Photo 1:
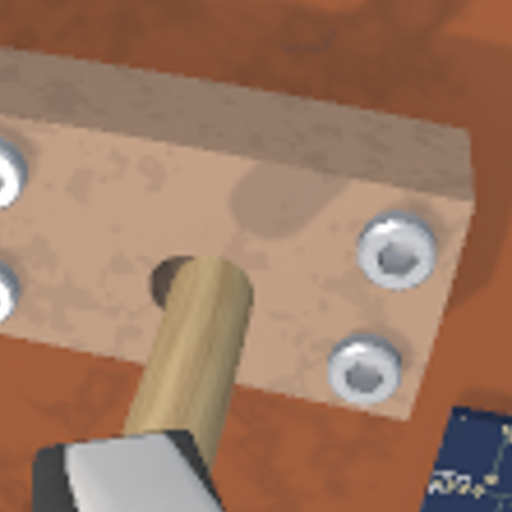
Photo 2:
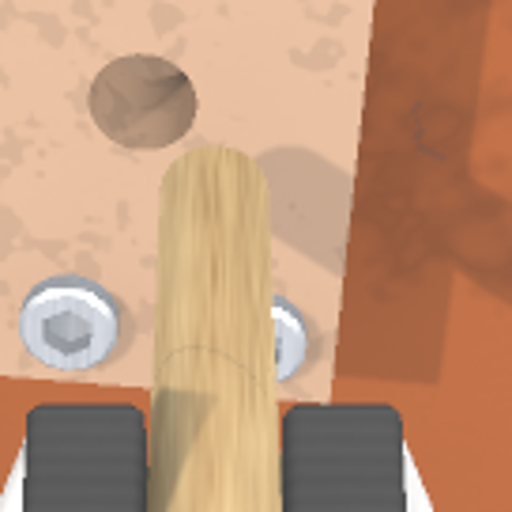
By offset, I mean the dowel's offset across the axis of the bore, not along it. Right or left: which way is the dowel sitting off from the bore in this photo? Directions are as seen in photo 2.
right
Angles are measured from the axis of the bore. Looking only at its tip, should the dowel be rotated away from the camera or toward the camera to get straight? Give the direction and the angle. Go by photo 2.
Toward the camera, 1.7°
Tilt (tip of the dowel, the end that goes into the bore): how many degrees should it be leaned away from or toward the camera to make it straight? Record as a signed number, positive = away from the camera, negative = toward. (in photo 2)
-1.7°
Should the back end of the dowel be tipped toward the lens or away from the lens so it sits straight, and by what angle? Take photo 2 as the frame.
Away from the lens, 1.7°
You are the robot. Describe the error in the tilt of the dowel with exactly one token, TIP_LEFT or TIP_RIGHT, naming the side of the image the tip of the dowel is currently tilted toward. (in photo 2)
TIP_LEFT
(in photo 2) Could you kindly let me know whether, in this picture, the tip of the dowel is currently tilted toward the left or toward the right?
The tip is tilted toward the left.
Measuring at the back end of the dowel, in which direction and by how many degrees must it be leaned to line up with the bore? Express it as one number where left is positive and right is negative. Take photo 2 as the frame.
+2.8°
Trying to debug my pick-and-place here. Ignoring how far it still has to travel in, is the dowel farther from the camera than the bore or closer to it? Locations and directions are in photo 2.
Farther
